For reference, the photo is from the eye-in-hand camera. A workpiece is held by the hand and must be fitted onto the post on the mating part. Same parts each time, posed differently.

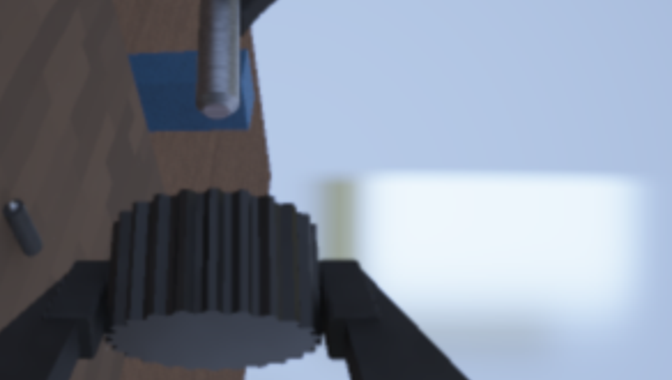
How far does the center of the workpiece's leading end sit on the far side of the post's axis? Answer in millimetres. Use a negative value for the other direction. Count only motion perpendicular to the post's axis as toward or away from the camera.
0.0
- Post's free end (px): (216, 111)
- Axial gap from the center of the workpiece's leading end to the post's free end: 25.4 mm

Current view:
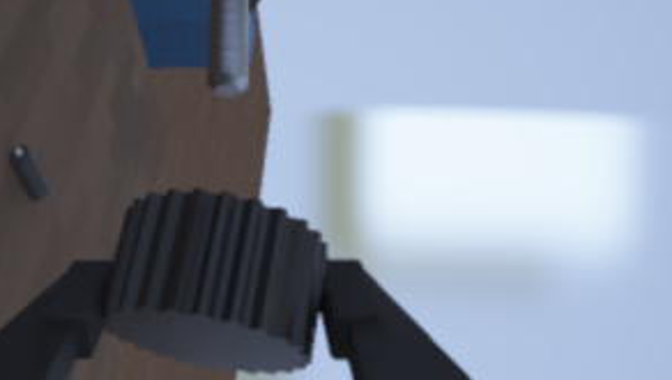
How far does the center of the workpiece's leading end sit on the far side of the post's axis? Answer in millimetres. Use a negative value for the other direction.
-7.9
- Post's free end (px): (227, 90)
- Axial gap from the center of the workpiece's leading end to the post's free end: 33.2 mm

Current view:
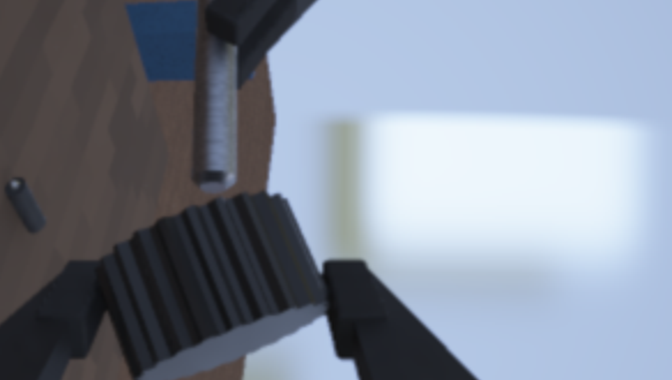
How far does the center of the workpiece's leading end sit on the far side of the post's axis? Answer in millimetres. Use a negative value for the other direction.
-4.8
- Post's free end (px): (213, 187)
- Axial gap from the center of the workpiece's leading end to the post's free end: 12.0 mm

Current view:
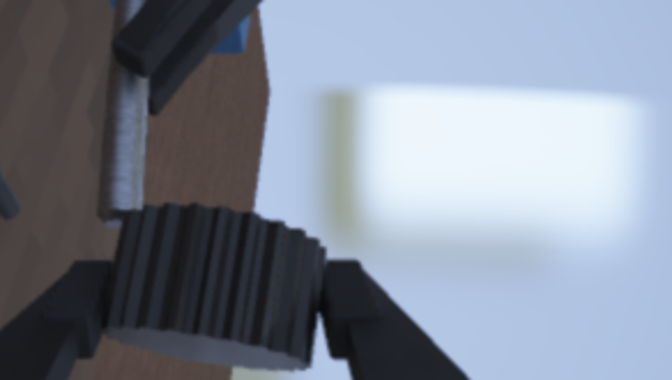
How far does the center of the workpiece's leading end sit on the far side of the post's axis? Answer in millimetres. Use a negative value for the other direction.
-8.9
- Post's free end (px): (118, 224)
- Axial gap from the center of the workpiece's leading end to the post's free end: 4.9 mm

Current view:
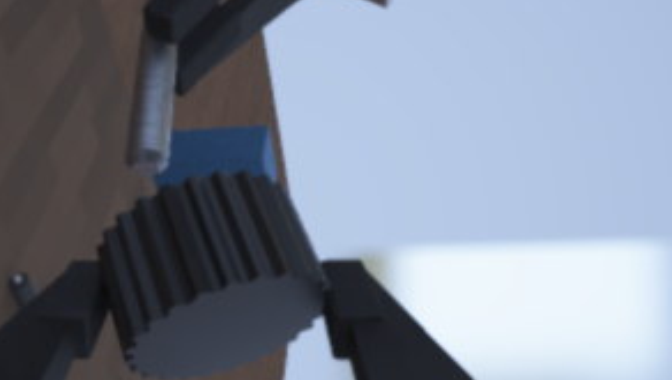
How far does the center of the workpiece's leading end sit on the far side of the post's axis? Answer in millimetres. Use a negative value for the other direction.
-3.4
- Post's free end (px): (145, 168)
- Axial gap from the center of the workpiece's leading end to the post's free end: 15.6 mm

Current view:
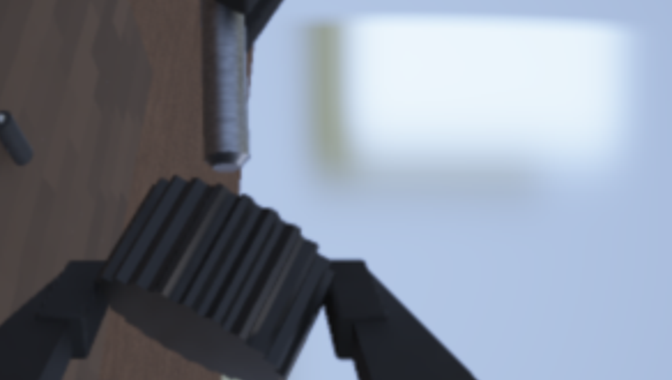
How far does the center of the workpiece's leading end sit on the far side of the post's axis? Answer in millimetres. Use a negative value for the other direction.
-0.2
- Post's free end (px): (227, 167)
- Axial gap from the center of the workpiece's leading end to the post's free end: 12.9 mm

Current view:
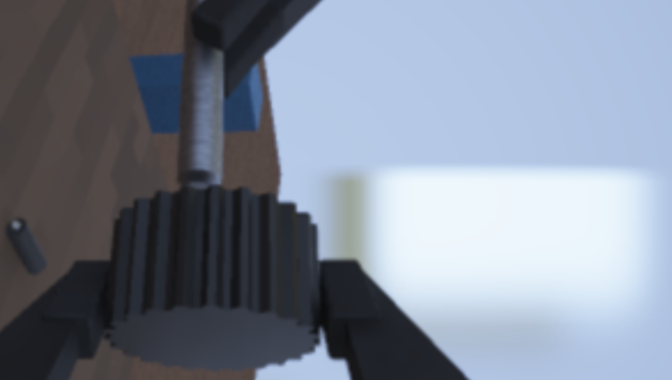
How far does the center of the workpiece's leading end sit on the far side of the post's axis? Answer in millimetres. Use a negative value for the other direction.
-3.2
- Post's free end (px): (198, 188)
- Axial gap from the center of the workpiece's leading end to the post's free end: 10.6 mm

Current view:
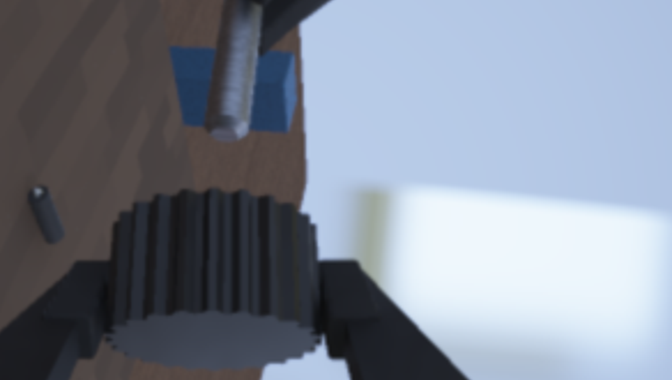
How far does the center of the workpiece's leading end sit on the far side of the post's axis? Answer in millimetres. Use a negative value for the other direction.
1.6
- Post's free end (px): (225, 134)
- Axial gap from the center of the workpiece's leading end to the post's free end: 19.2 mm
